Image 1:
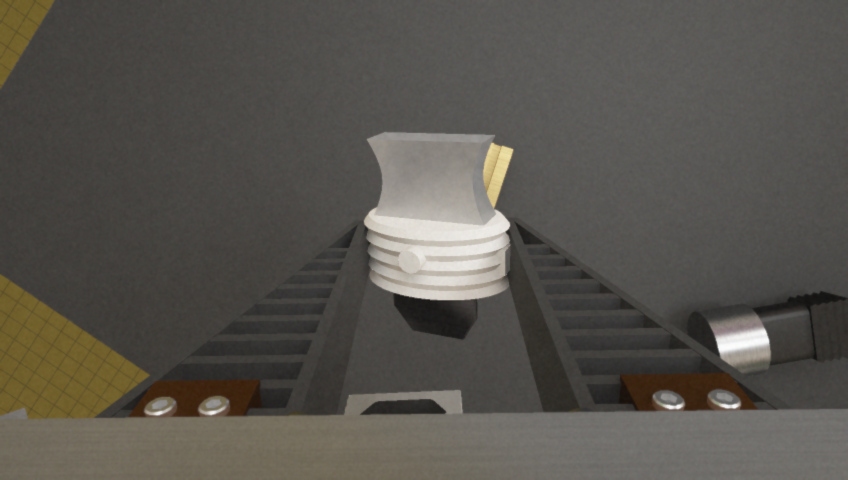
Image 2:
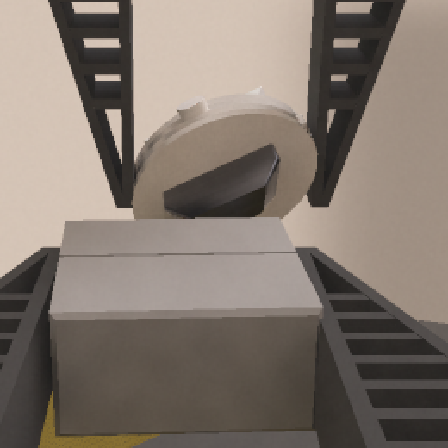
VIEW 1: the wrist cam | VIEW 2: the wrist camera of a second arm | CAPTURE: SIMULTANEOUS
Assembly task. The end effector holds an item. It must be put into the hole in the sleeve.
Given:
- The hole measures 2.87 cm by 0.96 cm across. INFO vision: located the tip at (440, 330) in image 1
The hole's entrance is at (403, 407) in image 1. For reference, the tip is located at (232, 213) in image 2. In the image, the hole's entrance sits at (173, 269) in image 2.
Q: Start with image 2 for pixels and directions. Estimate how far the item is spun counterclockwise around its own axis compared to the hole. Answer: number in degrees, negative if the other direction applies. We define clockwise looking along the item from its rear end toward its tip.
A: -25
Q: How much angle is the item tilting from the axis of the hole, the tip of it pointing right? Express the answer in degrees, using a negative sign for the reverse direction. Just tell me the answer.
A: -1
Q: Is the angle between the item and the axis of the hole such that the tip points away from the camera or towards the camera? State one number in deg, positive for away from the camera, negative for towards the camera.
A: +4
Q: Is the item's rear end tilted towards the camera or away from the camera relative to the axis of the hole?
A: Towards
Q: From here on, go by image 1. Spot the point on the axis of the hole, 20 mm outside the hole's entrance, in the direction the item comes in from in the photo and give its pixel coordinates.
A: (398, 353)
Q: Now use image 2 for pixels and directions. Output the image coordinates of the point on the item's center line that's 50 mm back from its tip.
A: (213, 143)
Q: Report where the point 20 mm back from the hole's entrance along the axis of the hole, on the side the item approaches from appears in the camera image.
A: (168, 235)
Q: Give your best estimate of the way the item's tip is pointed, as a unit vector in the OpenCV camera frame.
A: [0.05, 0.42, -0.91]
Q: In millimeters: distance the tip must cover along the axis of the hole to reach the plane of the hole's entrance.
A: 28.2 mm
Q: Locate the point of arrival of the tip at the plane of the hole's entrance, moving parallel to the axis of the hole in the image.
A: (247, 257)
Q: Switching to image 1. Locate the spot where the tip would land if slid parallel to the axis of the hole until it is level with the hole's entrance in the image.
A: (445, 409)
